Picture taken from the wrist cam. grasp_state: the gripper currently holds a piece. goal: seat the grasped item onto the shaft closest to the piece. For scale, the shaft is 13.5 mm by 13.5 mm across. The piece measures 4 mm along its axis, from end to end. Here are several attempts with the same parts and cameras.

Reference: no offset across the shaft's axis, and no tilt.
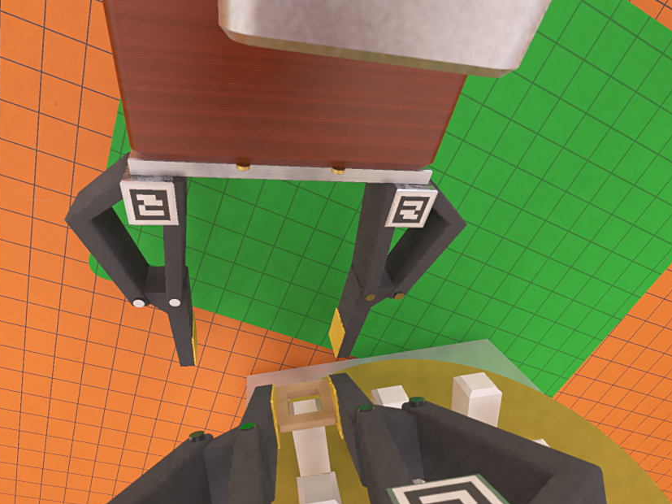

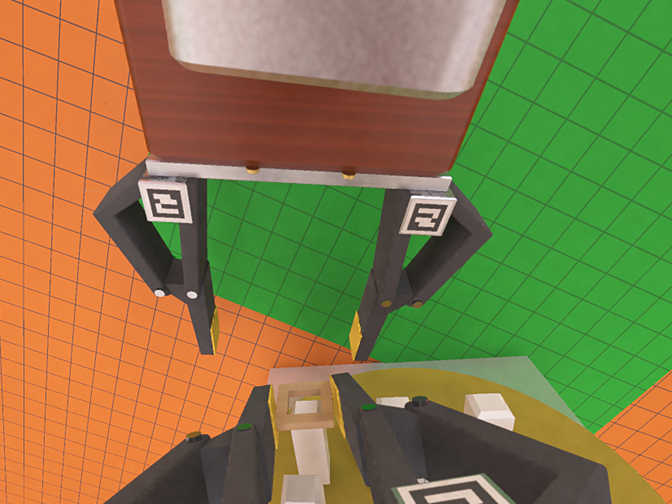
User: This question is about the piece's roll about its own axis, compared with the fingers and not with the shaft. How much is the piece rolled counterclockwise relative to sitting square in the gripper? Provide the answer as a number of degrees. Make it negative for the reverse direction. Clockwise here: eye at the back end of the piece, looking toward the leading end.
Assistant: -7

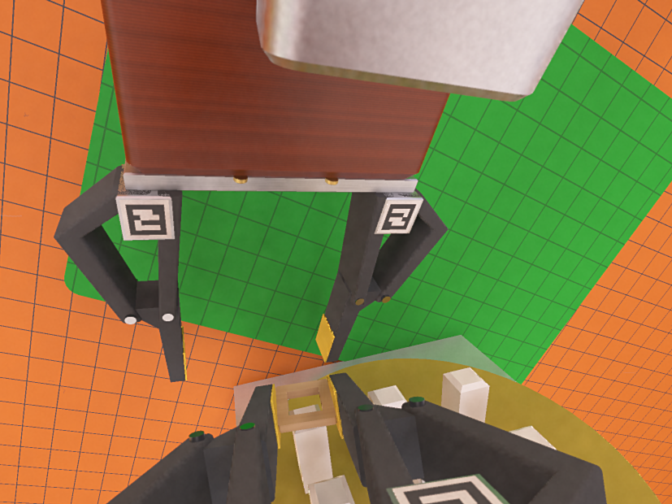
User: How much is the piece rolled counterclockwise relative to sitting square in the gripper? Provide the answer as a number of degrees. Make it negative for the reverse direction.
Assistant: 0

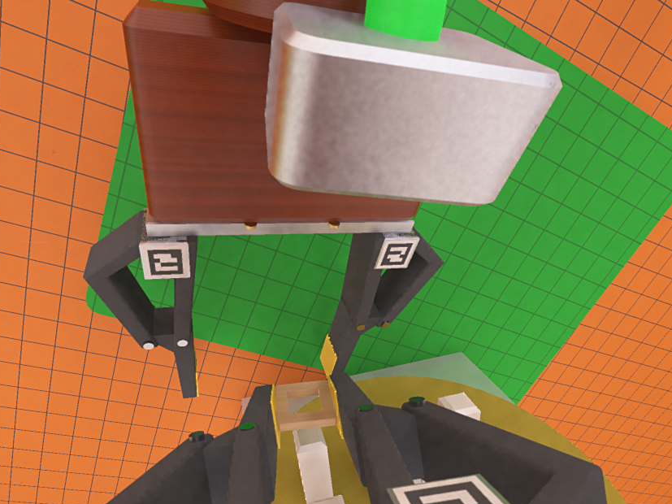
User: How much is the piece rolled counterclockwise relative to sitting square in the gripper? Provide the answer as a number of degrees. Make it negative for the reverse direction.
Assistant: 0

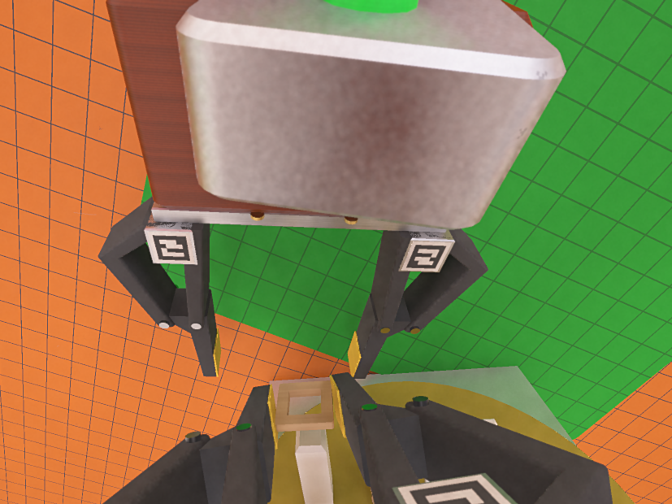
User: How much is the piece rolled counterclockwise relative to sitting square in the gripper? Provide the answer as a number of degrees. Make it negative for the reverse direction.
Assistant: -8

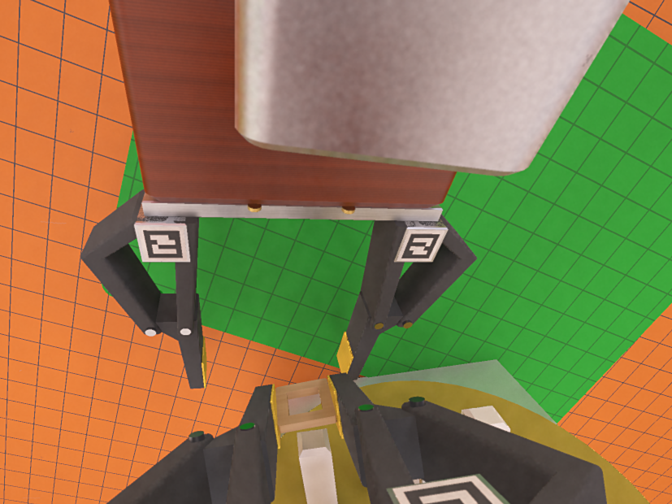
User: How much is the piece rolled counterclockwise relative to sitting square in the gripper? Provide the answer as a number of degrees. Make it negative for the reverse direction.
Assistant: 0

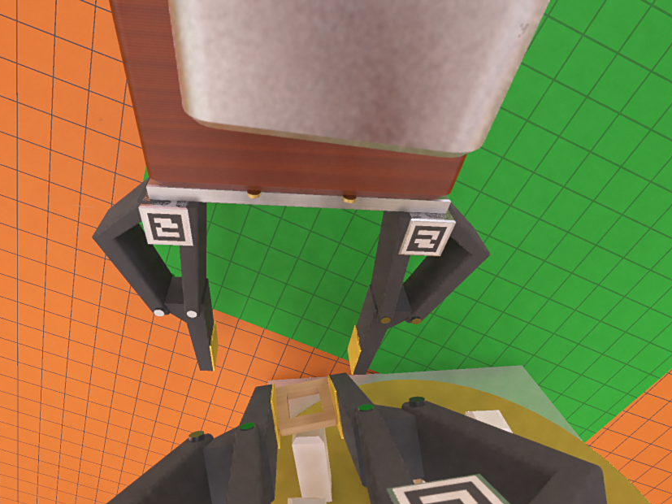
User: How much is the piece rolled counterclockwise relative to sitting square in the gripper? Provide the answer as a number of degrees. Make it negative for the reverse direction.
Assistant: 0

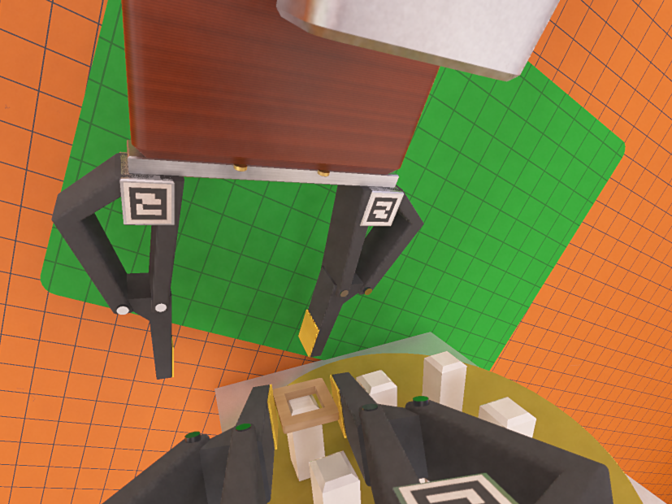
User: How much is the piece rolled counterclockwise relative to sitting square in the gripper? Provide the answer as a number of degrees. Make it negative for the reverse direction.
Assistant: 9
